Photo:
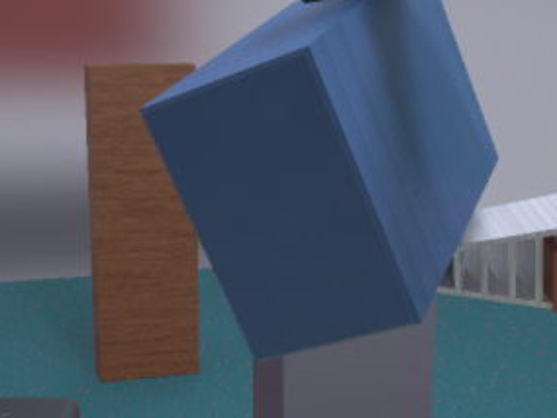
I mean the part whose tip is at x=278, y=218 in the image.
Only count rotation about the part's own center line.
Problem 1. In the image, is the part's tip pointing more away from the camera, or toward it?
Toward

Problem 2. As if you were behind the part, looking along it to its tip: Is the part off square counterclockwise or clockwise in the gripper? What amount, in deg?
19 deg clockwise

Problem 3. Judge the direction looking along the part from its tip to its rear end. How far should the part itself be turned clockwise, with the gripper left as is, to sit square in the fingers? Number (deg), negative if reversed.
19

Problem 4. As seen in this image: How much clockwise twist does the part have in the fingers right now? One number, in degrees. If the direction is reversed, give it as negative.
-19
